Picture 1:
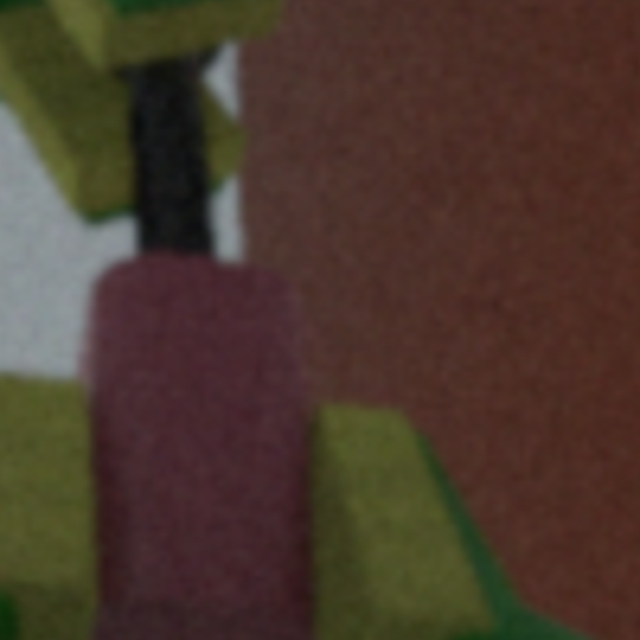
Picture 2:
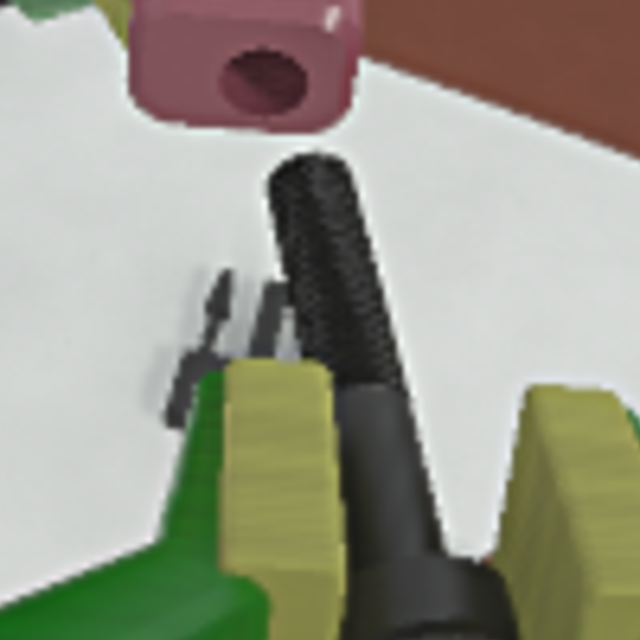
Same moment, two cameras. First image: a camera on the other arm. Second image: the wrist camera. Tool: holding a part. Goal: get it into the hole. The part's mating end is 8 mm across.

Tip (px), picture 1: (177, 269)
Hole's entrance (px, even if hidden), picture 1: (187, 348)
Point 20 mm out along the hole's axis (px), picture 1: (185, 178)
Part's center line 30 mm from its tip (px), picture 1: (164, 95)
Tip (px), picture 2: (308, 181)
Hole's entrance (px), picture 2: (263, 83)
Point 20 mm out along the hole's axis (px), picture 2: (256, 238)
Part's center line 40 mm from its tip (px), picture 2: (397, 570)
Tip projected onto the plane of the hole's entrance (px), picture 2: (310, 86)
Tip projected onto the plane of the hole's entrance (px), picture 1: (177, 380)
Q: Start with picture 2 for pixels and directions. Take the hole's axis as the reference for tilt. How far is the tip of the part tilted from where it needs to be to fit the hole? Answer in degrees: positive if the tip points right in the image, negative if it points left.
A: -11°
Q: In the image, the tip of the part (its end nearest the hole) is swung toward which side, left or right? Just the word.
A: left
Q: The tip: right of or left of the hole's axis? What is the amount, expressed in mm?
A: Right, 4.3 mm
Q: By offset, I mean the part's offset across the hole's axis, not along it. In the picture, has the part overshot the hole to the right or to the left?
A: It has overshot to the right.
